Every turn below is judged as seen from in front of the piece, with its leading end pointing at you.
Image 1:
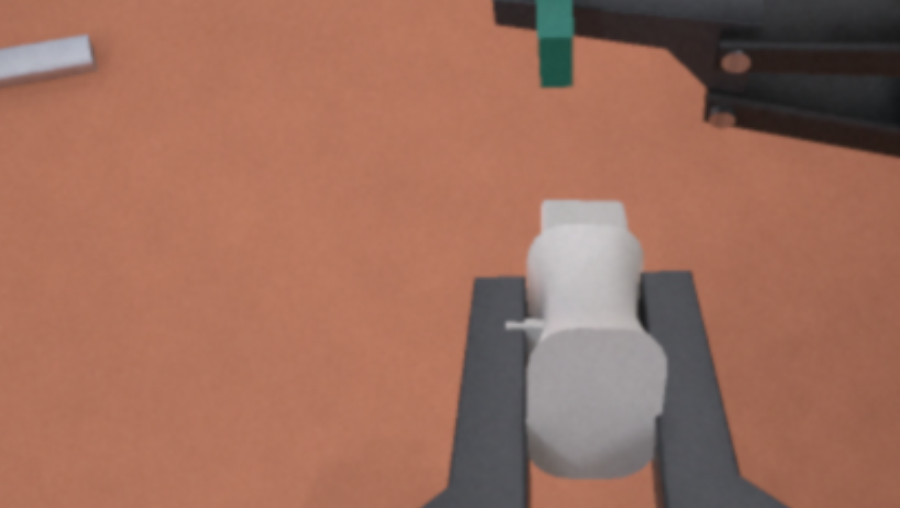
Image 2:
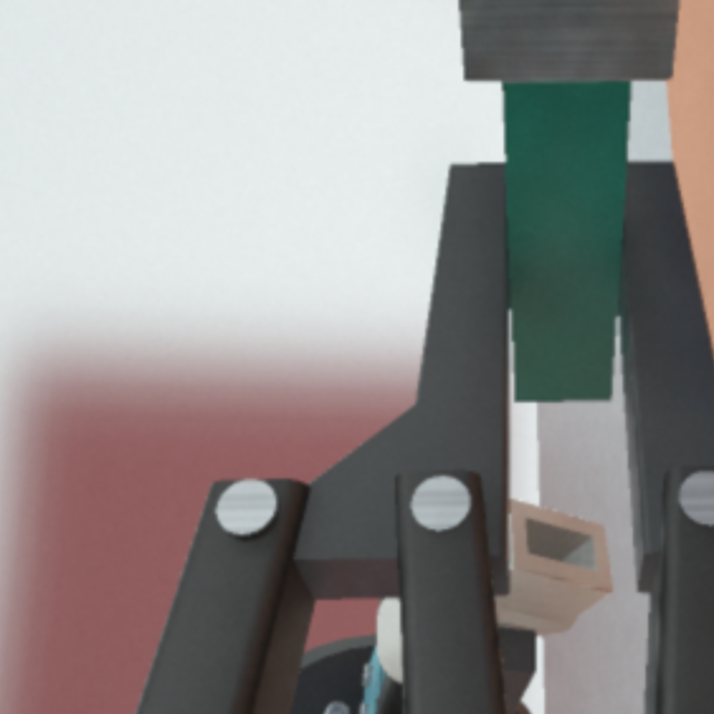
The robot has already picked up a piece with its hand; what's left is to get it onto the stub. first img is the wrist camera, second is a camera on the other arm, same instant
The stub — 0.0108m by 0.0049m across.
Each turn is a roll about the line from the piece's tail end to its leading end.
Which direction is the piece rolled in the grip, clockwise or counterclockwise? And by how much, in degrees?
4° counterclockwise
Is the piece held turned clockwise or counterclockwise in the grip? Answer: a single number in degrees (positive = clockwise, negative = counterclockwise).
-4
